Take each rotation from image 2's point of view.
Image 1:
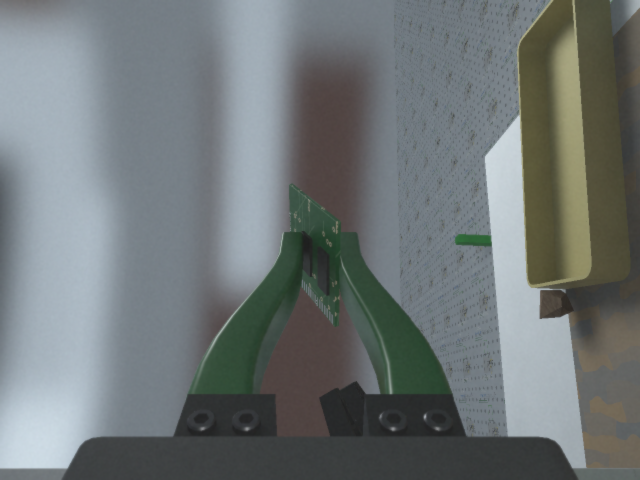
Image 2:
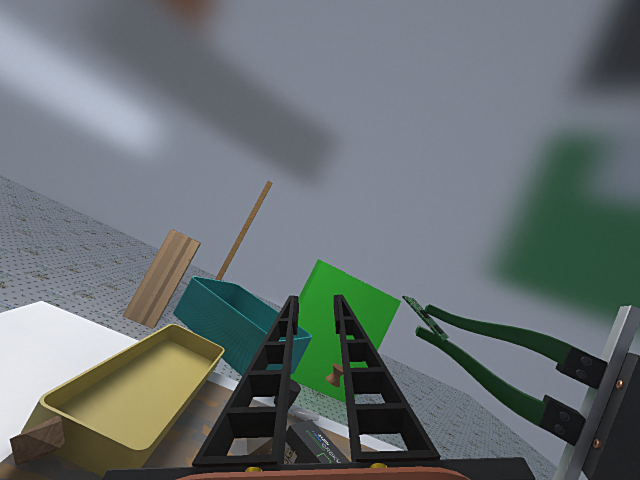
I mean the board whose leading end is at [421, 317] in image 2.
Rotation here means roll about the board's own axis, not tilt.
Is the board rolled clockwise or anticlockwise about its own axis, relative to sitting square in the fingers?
clockwise
